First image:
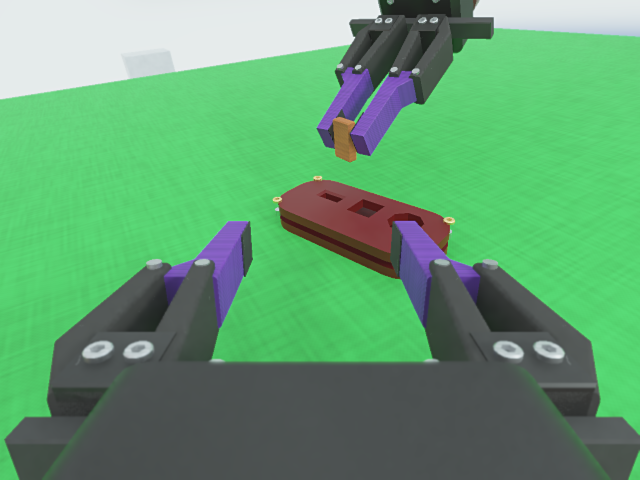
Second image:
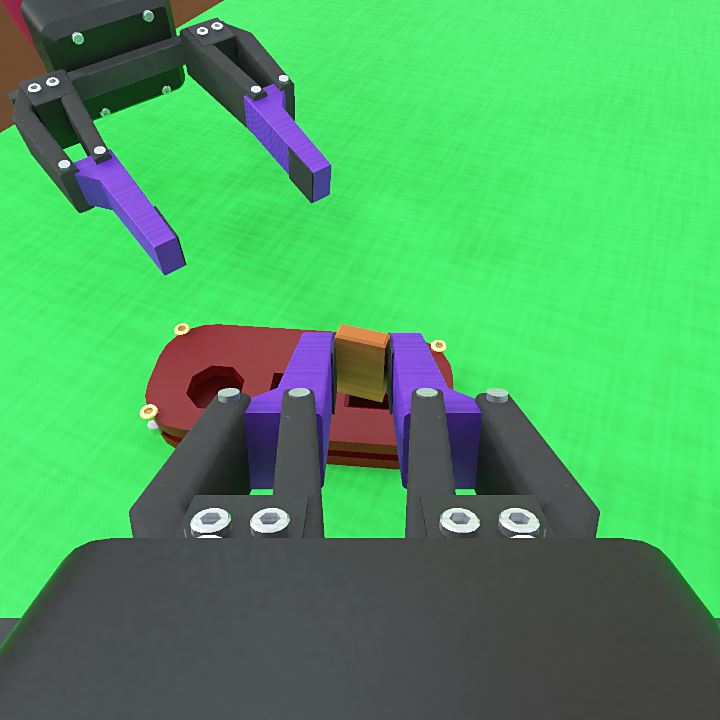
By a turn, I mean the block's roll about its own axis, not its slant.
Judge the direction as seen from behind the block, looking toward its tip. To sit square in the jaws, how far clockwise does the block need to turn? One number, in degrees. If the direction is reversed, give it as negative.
-17
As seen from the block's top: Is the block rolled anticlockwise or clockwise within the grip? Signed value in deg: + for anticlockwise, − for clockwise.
-17
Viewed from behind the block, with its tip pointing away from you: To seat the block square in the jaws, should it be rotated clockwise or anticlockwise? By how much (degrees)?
Anticlockwise, 17 degrees
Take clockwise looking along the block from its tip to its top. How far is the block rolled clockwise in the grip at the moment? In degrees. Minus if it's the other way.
-17
